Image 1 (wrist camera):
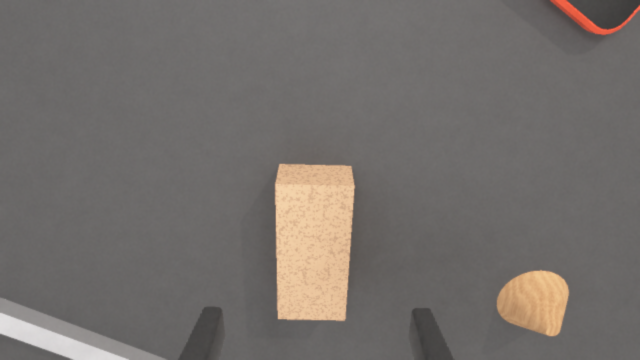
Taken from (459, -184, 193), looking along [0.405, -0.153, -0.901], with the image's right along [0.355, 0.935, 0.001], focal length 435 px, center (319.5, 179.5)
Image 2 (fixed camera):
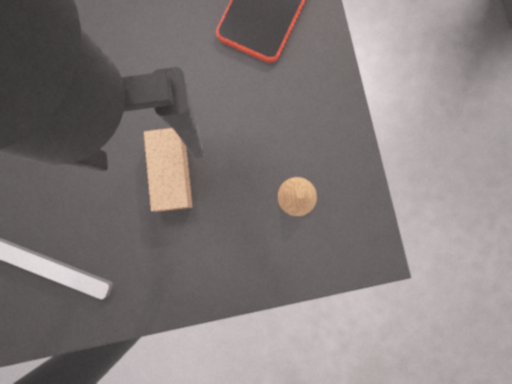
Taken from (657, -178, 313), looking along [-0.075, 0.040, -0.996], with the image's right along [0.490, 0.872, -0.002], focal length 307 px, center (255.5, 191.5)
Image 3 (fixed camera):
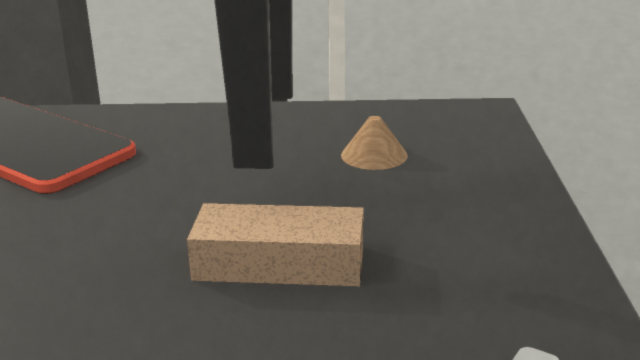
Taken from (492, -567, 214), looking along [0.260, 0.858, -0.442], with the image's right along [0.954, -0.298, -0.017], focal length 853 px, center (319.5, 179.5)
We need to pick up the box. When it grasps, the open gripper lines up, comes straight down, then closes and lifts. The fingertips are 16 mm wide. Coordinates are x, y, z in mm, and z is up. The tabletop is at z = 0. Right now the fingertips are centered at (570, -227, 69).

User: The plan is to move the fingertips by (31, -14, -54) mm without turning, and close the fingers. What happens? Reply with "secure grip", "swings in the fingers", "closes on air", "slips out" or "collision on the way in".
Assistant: secure grip

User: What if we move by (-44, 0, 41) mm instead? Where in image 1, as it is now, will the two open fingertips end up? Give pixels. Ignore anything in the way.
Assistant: (113, 318) and (393, 320)

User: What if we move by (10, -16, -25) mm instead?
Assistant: (212, 308) and (370, 309)
